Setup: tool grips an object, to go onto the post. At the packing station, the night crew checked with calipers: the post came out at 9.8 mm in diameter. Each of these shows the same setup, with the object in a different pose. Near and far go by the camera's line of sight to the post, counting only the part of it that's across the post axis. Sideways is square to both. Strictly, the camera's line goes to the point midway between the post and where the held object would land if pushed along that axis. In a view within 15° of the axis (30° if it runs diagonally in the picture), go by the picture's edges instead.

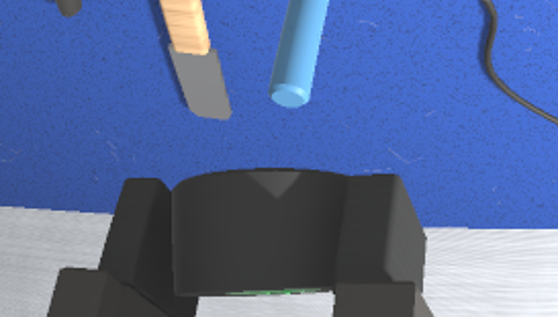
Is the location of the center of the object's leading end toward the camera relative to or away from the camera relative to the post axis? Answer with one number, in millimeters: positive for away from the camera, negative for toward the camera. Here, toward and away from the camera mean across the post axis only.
-4
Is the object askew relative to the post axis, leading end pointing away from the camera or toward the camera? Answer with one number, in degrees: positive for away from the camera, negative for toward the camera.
-9
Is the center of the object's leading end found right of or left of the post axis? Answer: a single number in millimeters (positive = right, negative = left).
-1
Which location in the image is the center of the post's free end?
[287, 99]

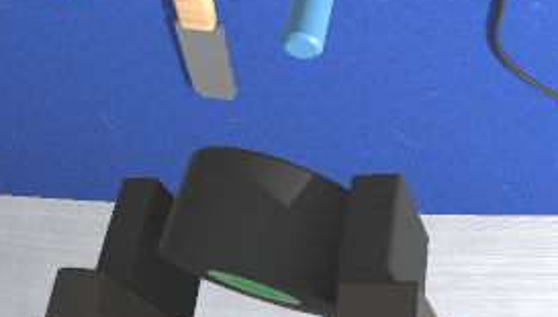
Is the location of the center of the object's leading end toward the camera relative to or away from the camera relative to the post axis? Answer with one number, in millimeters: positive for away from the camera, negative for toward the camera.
2
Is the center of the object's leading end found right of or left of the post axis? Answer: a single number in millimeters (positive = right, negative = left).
2
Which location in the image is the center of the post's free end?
[301, 49]
